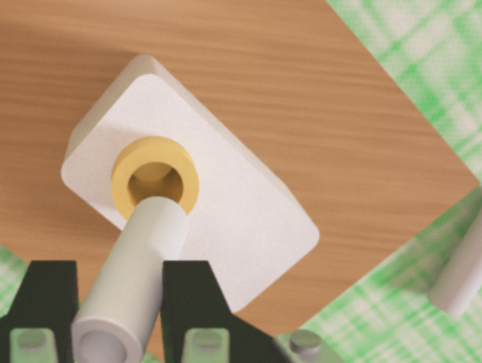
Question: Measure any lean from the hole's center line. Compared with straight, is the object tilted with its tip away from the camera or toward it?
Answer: It's tilted with its tip toward the camera.
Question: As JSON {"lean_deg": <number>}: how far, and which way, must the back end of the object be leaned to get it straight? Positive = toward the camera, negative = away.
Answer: {"lean_deg": 2}
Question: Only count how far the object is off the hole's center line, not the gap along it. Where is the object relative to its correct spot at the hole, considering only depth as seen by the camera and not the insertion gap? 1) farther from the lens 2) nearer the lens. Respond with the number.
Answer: 1
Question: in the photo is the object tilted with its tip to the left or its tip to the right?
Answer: right
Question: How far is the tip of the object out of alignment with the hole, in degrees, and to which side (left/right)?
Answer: 16 degrees, right
